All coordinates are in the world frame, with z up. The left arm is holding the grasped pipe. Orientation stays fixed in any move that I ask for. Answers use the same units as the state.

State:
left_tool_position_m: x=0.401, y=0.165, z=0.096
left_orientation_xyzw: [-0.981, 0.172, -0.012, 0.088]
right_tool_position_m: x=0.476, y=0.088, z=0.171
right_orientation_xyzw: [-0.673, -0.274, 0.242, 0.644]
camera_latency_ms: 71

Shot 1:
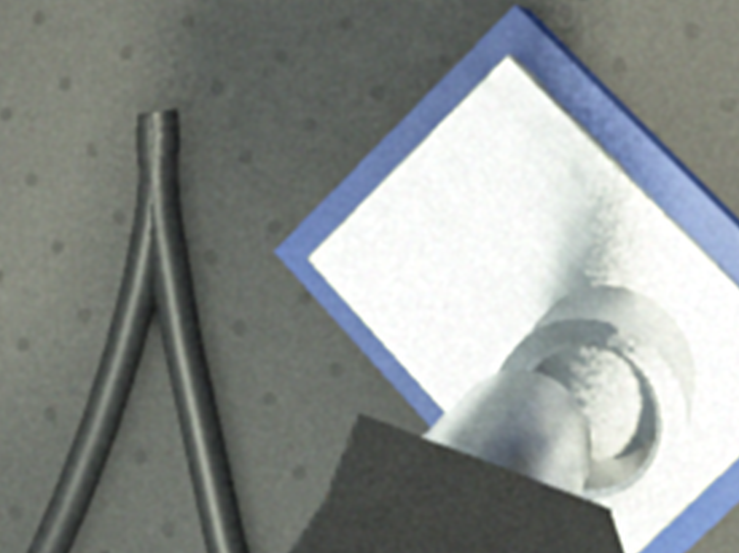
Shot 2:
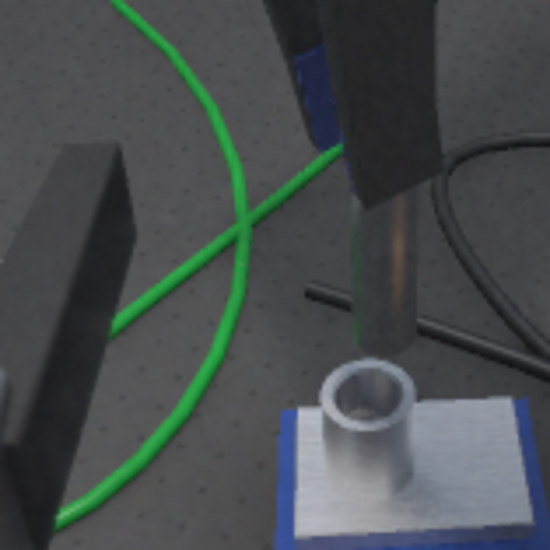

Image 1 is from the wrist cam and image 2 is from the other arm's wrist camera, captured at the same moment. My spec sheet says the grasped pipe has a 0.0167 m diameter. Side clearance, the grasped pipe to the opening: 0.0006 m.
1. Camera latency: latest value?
71 ms
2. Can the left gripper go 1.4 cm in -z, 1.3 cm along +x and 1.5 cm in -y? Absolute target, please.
x=0.414, y=0.150, z=0.082
